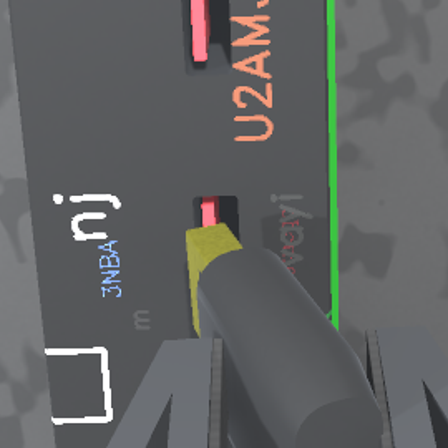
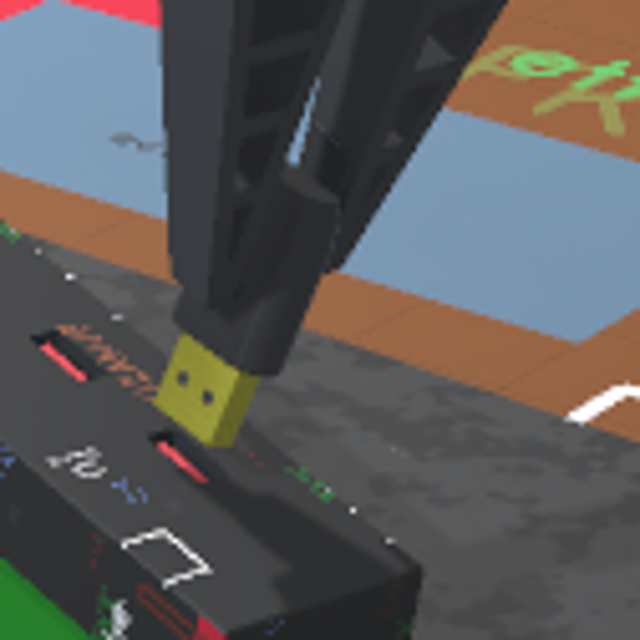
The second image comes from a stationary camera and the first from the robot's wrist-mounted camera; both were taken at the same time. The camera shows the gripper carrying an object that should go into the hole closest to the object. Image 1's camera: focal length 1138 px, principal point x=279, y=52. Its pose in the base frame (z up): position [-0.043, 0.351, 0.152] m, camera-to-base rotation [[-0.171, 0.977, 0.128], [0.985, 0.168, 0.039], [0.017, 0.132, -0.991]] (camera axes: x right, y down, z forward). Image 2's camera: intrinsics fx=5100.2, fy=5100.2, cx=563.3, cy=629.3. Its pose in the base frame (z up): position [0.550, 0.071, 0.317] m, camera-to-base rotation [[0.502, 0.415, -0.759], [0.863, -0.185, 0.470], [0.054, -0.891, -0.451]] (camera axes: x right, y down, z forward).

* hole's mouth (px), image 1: x=217, y=246
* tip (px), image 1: x=209, y=275
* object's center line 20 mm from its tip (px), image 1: x=269, y=369
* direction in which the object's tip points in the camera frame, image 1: [-0.34, -0.26, 0.90]
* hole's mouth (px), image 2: x=187, y=455
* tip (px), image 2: x=191, y=426
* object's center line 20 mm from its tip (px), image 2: x=246, y=293
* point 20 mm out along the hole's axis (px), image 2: x=208, y=329
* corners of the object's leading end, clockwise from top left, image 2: x=151, y=404, x=174, y=405, x=231, y=448, x=208, y=447
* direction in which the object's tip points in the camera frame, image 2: [-0.39, 0.86, 0.32]
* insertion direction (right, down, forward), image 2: [-0.18, 0.81, 0.56]
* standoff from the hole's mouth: 5.3 mm
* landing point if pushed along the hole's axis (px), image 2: x=186, y=459
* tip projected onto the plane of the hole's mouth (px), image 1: x=210, y=252
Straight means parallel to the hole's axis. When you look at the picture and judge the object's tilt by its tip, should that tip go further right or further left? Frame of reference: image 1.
The tip should go further right.
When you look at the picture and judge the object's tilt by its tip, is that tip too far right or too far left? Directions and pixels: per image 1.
The tip is too far left.
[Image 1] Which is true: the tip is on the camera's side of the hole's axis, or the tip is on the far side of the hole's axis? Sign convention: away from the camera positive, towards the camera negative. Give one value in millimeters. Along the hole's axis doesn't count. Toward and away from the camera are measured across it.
0.8
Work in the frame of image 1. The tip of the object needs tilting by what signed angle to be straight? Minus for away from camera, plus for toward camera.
+4°
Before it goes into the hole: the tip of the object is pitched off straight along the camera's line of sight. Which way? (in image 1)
Away from the lens
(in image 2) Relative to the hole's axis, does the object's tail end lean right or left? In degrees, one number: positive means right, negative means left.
13
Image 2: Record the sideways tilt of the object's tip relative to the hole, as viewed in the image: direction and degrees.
Left, 13°
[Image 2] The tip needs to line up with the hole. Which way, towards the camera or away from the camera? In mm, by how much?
1.1 mm away
